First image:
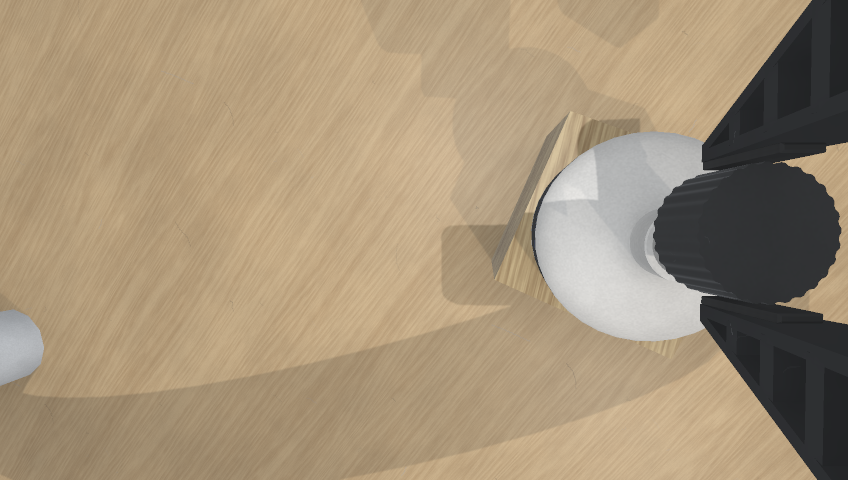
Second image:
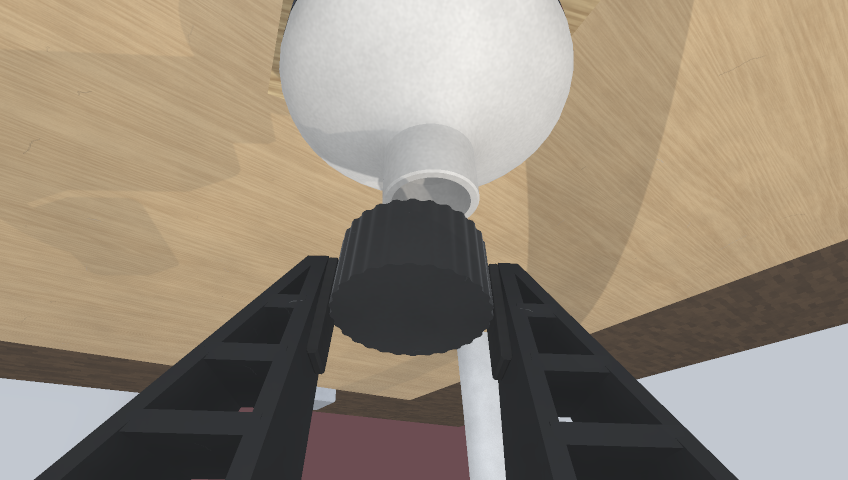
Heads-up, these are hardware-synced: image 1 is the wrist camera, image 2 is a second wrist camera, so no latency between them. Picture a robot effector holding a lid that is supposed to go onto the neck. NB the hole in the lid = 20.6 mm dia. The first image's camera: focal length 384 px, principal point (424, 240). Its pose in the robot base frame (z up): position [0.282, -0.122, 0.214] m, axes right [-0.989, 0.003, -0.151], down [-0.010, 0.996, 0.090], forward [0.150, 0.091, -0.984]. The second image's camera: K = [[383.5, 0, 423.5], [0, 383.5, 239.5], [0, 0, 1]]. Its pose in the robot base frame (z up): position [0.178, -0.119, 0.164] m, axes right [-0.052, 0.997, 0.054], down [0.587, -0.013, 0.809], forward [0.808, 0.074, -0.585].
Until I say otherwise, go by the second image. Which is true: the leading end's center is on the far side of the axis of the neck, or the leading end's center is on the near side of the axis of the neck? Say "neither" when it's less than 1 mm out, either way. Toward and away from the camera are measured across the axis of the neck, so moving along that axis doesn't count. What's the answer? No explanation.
neither
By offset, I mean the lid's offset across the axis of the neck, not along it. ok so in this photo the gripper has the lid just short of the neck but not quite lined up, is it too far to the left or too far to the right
too far to the left
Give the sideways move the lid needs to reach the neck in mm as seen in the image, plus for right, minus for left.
+3.4 mm
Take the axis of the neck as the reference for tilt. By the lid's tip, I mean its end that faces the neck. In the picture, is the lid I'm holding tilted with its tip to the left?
No
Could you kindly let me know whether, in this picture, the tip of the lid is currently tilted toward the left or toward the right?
The tip is tilted toward the right.
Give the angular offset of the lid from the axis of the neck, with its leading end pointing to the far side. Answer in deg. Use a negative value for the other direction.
12
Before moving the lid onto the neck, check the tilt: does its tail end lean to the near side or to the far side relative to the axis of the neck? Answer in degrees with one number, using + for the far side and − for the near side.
-12
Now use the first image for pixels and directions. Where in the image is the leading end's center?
(713, 233)
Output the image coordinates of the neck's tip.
(688, 245)
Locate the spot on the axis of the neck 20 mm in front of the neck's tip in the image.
(737, 253)
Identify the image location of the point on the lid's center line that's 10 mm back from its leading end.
(754, 233)
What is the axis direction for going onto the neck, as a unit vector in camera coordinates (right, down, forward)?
[0.22, -0.06, 0.97]
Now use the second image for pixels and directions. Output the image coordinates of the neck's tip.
(431, 204)
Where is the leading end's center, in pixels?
(414, 253)
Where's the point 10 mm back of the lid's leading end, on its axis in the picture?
(412, 300)
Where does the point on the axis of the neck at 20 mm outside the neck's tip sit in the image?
(434, 300)
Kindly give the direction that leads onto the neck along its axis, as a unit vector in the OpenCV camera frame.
[-0.02, -0.85, 0.53]
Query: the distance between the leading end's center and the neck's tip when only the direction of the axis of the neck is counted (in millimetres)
11.0
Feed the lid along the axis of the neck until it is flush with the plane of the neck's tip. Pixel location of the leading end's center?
(413, 203)
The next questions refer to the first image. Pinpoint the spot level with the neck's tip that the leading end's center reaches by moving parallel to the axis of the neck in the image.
(688, 231)
